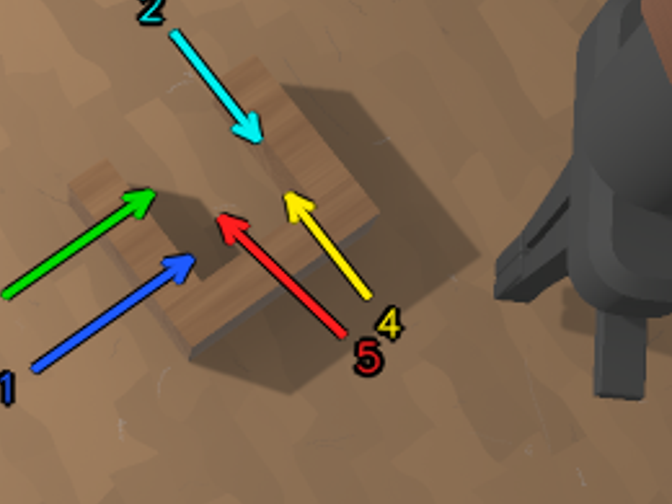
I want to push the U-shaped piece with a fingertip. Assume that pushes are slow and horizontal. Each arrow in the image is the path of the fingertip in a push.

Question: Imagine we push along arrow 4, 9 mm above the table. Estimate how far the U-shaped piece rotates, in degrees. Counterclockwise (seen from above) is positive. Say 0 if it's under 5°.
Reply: 28
